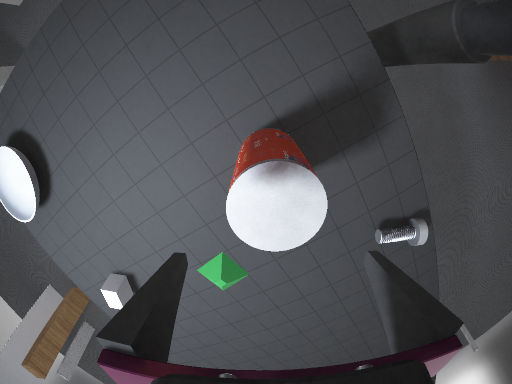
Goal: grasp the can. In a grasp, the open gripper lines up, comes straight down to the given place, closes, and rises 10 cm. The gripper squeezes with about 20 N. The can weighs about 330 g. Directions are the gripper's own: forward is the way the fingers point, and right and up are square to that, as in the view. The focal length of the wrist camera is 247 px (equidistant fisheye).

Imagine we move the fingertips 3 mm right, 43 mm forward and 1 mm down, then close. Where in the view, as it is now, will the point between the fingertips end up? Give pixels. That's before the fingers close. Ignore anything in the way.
(278, 217)

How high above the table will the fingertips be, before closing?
128 mm

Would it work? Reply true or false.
false

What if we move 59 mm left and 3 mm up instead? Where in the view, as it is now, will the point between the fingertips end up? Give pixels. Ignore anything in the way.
(158, 251)

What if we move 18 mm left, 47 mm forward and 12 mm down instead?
(244, 228)

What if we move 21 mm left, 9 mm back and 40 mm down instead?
(236, 324)

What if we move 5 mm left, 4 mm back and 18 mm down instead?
(268, 292)

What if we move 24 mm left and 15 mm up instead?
(225, 234)

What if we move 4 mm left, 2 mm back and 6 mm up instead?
(271, 254)

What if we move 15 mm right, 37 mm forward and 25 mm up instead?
(302, 182)

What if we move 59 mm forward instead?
(272, 204)
